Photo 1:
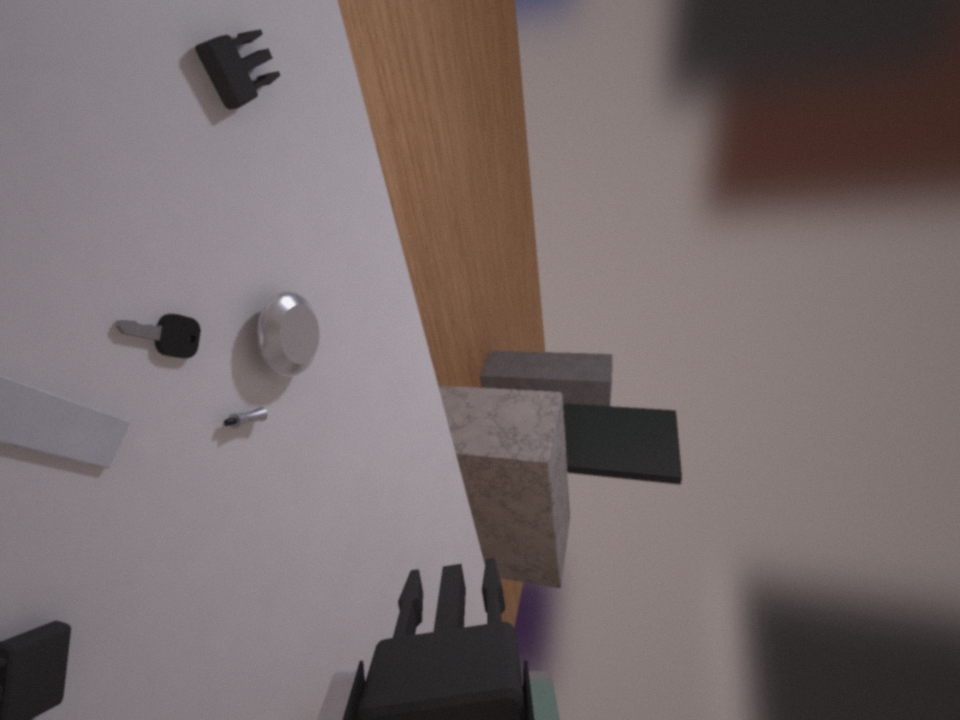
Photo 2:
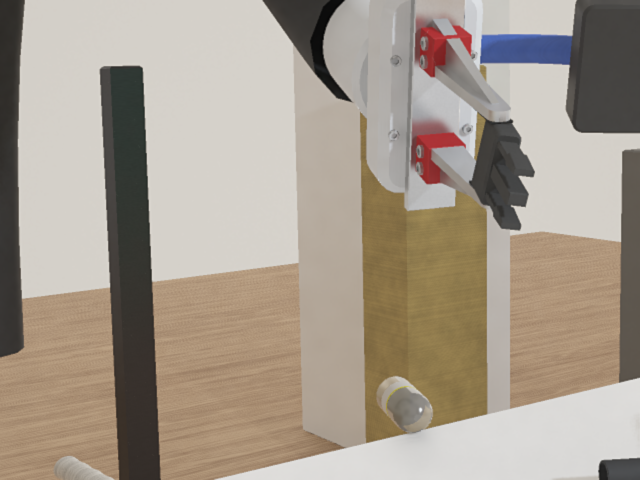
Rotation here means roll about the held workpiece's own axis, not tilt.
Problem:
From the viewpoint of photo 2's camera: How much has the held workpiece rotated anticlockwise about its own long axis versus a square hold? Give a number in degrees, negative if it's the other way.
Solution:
-9
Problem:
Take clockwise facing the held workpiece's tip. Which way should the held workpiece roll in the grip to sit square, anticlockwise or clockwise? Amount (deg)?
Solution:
9° anticlockwise
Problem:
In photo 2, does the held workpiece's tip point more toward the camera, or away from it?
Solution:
Toward
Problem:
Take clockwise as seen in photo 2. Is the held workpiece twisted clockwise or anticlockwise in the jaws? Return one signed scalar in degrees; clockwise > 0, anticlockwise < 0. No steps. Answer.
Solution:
9
